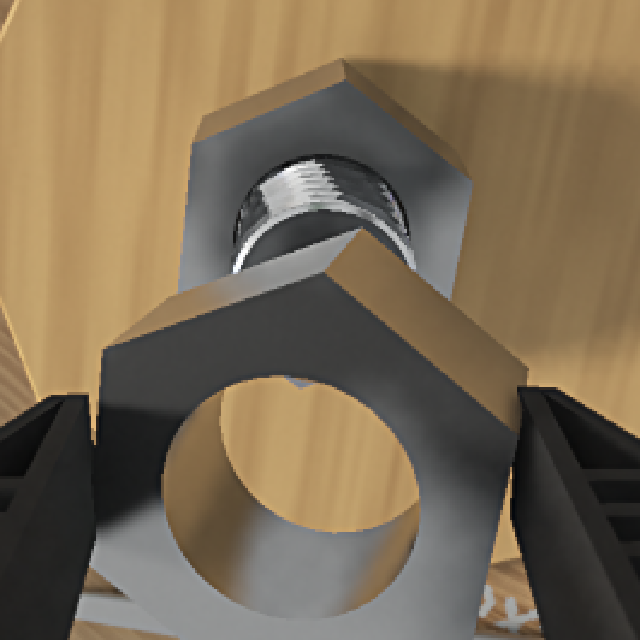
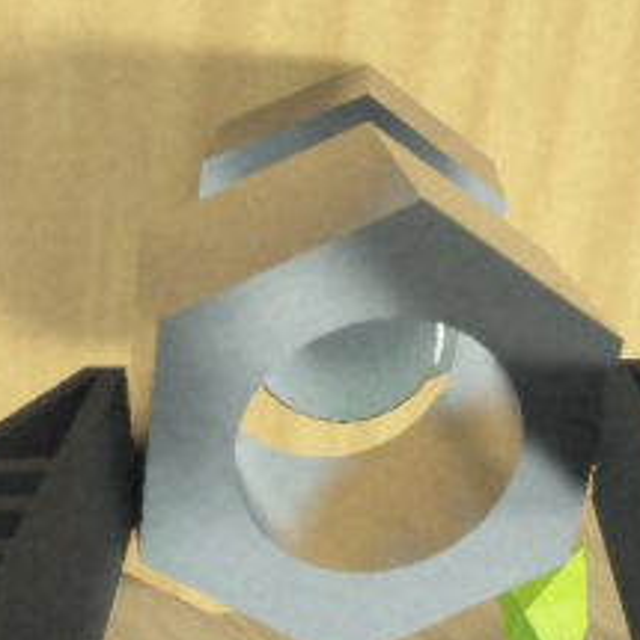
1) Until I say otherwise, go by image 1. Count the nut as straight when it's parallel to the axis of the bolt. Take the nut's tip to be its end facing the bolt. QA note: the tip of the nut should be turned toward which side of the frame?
Left
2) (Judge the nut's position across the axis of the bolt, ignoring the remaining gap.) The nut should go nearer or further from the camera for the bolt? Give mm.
Nearer, 7.4 mm.
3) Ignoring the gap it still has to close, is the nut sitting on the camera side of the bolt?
No
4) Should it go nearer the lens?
Yes
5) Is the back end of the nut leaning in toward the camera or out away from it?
toward
